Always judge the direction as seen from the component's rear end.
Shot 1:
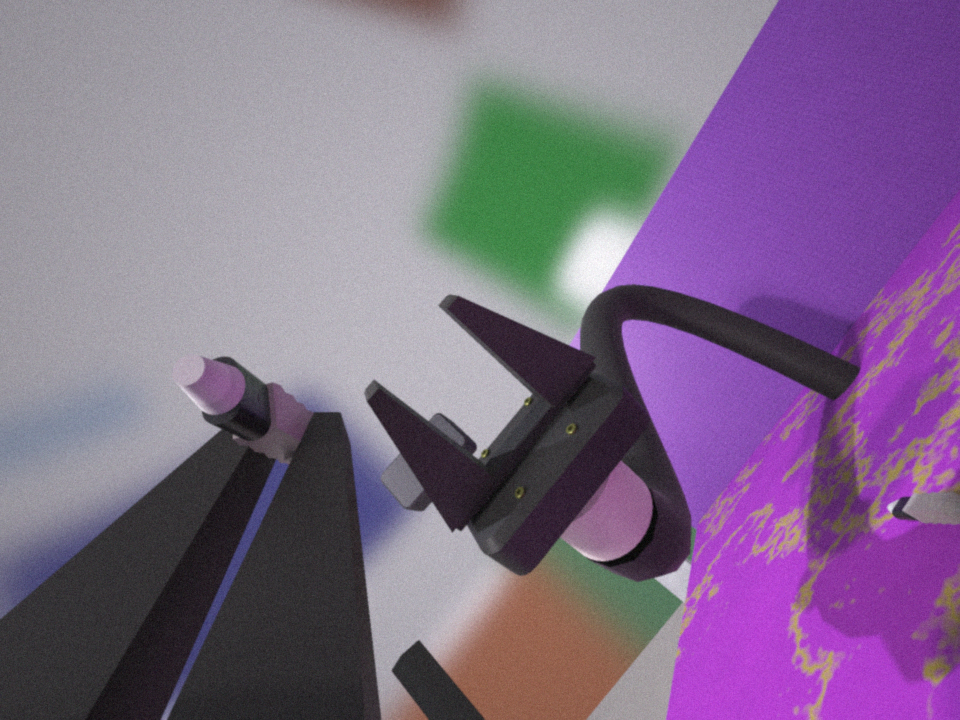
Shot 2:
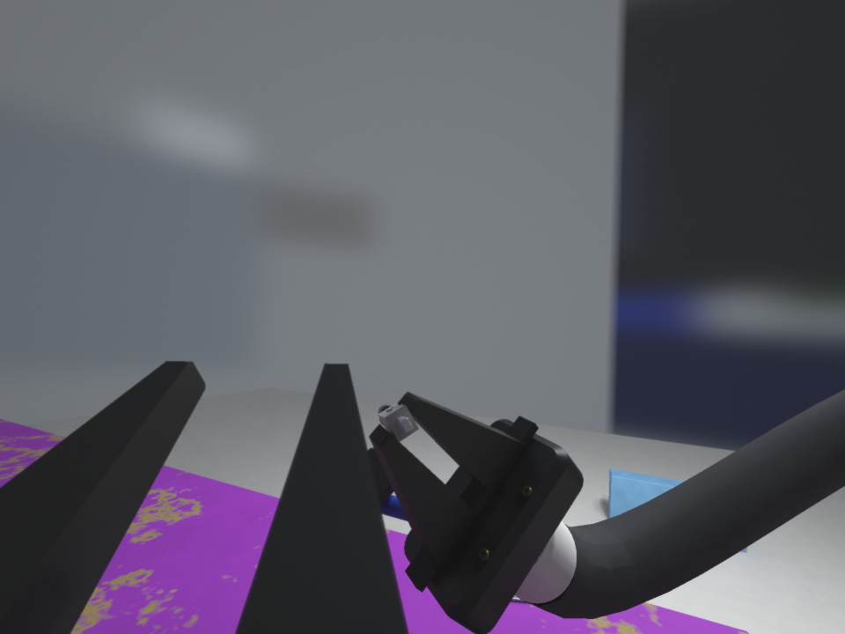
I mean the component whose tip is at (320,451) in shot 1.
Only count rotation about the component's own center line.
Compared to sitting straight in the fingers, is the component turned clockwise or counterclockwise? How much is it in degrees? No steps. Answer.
Counterclockwise, 17°
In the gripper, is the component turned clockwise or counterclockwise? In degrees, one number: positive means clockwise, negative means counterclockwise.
-17
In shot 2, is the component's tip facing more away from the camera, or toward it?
Toward
